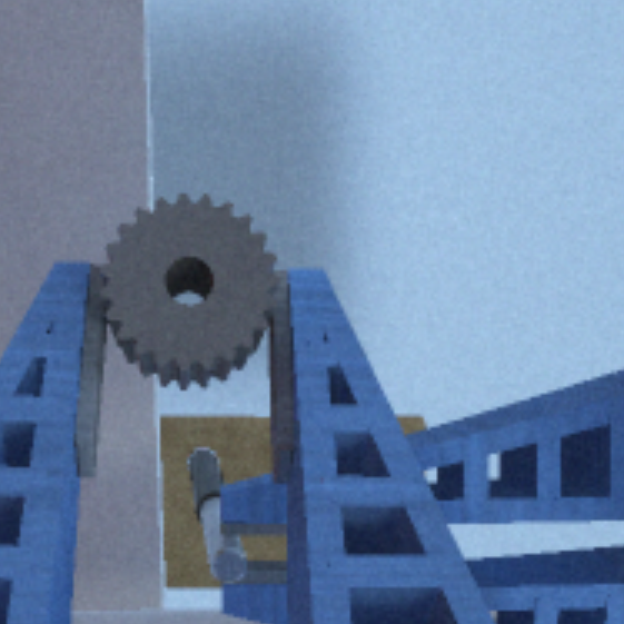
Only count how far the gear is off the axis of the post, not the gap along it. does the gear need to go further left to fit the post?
no
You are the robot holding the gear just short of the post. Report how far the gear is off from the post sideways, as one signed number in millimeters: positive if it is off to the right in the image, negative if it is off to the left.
-5.5 mm
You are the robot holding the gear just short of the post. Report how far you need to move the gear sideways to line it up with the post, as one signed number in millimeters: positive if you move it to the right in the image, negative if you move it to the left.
+5.5 mm
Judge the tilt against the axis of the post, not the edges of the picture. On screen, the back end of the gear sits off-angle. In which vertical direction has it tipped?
Up
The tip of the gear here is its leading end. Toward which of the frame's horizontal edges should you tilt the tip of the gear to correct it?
Toward the top edge
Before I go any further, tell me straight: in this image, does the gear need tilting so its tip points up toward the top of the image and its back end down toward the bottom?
Yes
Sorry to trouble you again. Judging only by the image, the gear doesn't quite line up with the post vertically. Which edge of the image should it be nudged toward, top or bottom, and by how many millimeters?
Bottom, 33.5 mm
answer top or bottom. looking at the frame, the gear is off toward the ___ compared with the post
top
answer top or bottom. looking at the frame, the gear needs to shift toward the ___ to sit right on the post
bottom
